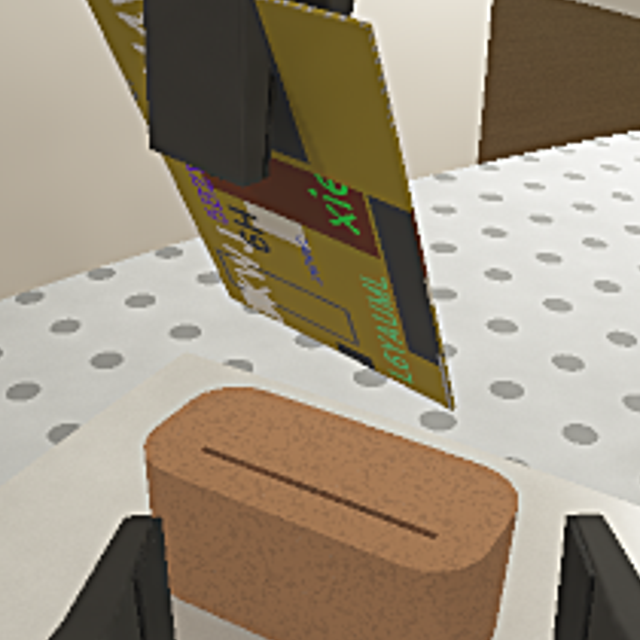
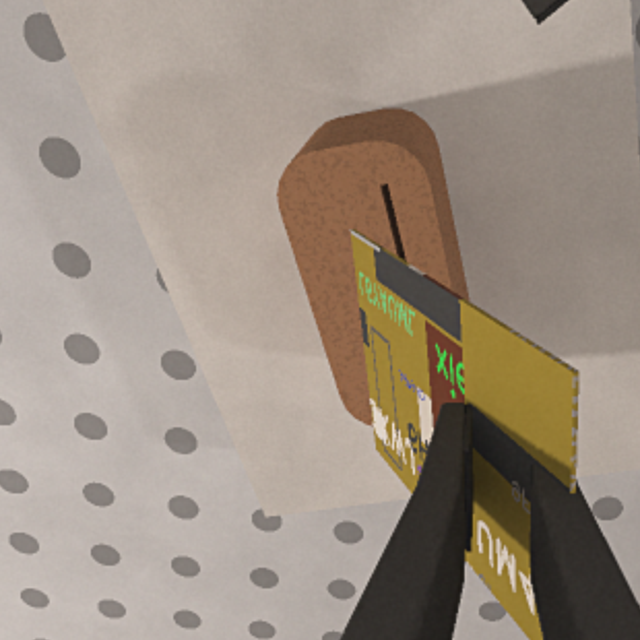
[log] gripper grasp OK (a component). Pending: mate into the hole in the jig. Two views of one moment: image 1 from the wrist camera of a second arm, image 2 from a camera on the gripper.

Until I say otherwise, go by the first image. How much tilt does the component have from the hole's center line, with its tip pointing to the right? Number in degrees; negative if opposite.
13

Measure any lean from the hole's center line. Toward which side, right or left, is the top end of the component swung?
left

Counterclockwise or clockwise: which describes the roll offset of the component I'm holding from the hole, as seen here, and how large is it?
Clockwise, 9°.

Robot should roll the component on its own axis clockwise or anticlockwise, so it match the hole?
anticlockwise

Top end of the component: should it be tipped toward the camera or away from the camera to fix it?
away

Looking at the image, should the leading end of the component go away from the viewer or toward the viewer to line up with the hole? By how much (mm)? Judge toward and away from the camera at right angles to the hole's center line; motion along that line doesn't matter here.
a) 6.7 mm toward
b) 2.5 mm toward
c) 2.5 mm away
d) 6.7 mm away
a
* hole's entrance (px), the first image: [313, 490]
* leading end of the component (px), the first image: [336, 349]
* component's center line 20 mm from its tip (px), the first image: [313, 285]
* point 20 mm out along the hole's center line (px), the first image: [315, 406]
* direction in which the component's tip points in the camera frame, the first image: [0.20, 0.40, 0.90]
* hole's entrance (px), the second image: [409, 289]
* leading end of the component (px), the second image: [365, 346]
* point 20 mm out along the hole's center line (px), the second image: [401, 324]
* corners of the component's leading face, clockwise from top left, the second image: [350, 235], [354, 235], [378, 443], [375, 444]
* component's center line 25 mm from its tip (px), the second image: [407, 387]
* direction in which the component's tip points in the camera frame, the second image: [-0.45, -0.41, 0.79]
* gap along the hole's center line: 28.9 mm
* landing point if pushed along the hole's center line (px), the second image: [381, 294]
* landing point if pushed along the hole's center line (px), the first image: [332, 471]
